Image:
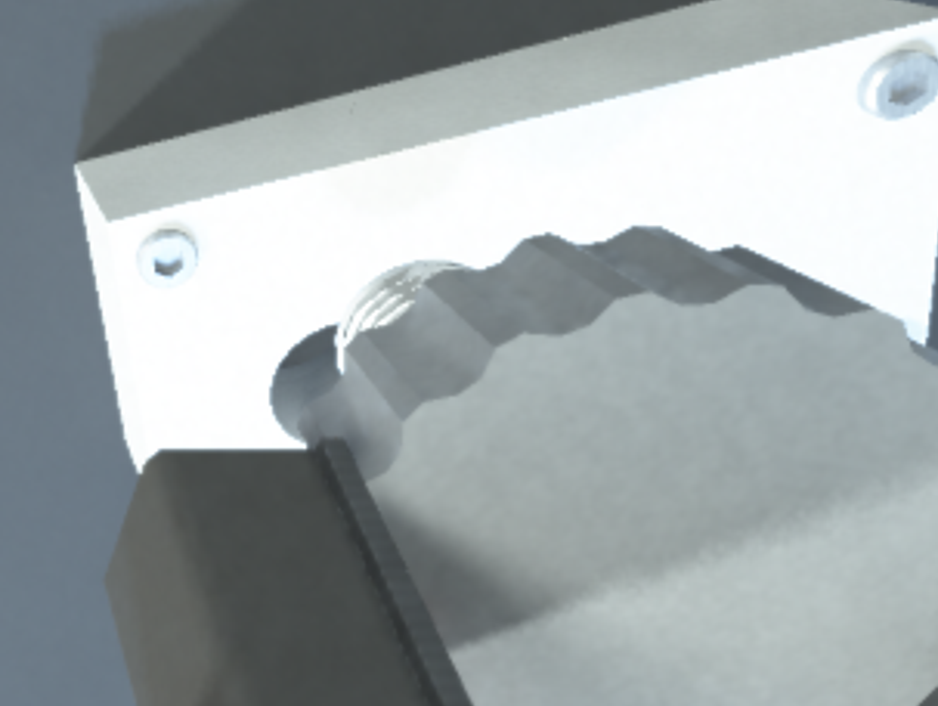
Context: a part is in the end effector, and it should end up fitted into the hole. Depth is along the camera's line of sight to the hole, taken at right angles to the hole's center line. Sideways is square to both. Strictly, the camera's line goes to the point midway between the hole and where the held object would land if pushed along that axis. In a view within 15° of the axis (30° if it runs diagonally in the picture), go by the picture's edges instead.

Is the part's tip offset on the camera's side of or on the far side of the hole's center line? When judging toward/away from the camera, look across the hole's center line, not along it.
camera's side

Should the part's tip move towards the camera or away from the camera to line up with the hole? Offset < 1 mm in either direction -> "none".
away

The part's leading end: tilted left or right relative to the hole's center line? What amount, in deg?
1° right

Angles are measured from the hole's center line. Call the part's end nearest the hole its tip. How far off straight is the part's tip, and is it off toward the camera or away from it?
6°, away from the camera

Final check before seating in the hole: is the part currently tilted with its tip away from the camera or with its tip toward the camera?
It is tilted with its tip 6° away from the camera.
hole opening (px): [344, 386]
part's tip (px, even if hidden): [420, 333]
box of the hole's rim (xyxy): [269, 320, 422, 450]
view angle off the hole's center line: 32°
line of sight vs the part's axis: 26°
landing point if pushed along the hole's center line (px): [354, 269]
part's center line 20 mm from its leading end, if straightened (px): [515, 427]
